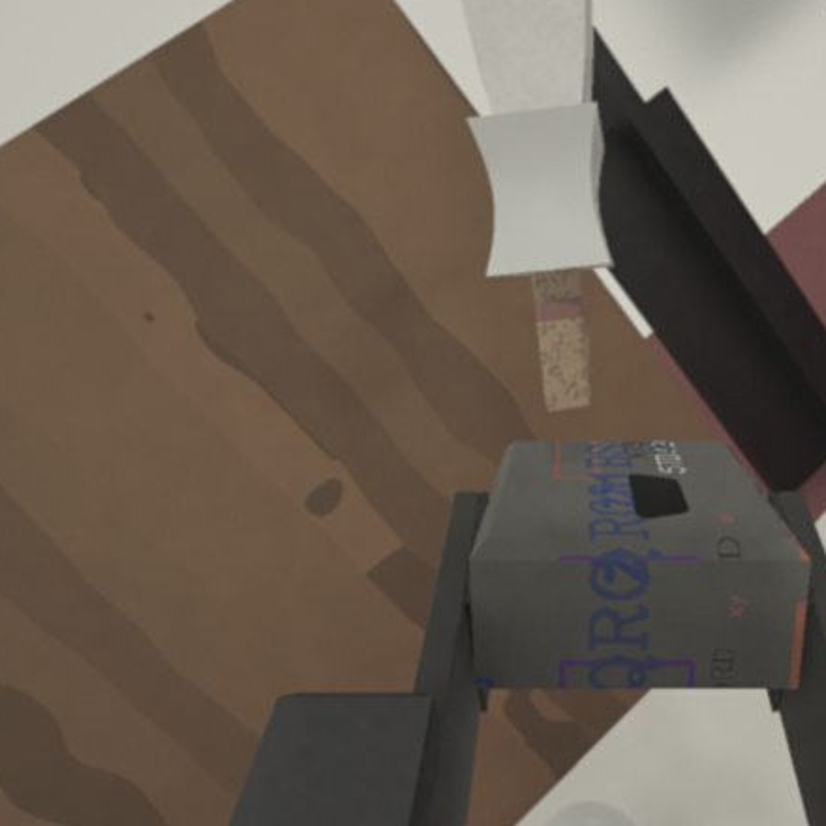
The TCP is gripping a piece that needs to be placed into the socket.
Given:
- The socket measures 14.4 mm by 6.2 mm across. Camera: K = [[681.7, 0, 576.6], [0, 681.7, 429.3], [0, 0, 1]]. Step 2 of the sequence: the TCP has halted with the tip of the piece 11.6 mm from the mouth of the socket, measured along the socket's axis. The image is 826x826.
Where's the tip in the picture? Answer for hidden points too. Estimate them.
(572, 399)
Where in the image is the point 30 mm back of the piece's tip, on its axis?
(543, 119)
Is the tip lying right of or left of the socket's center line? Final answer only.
left
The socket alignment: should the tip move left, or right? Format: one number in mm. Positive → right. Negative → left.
10.1
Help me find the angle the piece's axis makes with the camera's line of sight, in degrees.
80 degrees
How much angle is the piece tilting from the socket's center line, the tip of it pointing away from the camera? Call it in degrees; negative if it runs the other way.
-4
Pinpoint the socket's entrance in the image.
(657, 494)
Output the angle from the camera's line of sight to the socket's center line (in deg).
69 degrees
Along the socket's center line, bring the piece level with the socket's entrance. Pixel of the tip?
(572, 494)
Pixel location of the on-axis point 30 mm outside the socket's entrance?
(666, 232)
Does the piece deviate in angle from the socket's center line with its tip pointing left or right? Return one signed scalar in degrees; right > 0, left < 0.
6
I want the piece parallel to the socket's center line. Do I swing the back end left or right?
right
